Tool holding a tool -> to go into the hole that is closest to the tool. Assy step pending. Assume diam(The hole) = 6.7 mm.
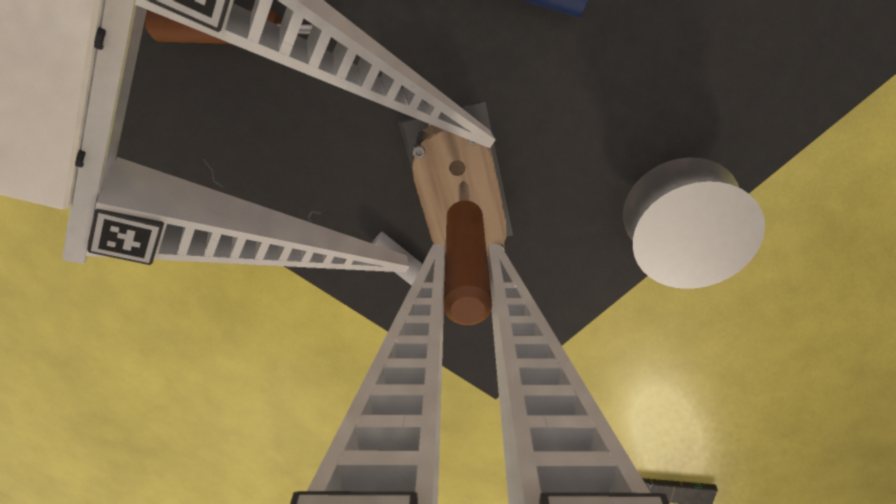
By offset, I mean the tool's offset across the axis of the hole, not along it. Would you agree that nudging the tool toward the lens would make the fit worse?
No
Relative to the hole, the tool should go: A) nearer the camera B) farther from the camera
A
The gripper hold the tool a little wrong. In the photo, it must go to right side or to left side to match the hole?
Left side
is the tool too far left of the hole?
no
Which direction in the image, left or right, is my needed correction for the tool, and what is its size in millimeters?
Left, 2 mm
